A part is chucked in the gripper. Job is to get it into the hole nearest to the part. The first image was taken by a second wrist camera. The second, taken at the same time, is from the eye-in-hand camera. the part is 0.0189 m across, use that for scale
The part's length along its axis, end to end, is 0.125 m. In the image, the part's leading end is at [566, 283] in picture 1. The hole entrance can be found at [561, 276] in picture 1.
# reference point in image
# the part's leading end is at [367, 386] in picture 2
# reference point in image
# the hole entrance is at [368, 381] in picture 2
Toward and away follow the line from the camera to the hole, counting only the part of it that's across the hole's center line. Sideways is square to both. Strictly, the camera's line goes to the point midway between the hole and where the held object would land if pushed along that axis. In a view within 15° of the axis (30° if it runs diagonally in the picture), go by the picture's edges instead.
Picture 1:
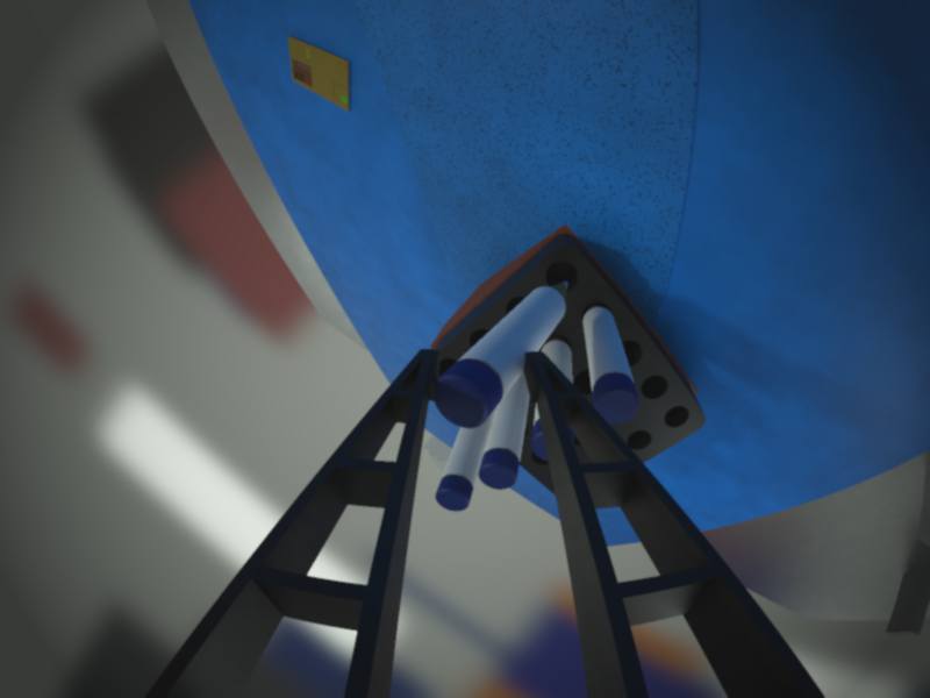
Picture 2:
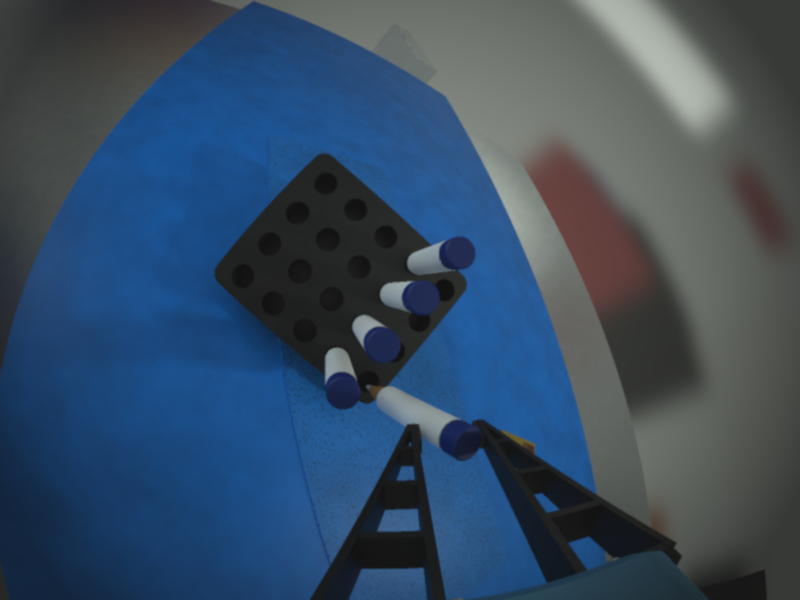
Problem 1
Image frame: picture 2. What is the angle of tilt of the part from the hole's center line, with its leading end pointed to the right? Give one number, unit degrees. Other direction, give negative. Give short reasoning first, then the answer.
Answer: Leading end at [367, 386]
50 mm back along its center line: [396, 403]
If it were straight, that would be at [377, 408]
The difference has a component of 19.5 px to the right
At about 1.5 px/mm, that's 19.5 / 1.5 = 13.0 mm
Its rear end leans asin(13.0 / 50) = 15° that way, so its leading end points to the left
=> -15
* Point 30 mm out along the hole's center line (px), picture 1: [562, 292]
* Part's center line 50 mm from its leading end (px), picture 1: [539, 314]
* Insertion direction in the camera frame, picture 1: [0.22, -0.46, 0.86]
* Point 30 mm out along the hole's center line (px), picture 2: [373, 393]
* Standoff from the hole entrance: 12.1 mm
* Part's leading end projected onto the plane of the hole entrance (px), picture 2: [365, 382]
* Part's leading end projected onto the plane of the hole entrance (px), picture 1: [565, 277]
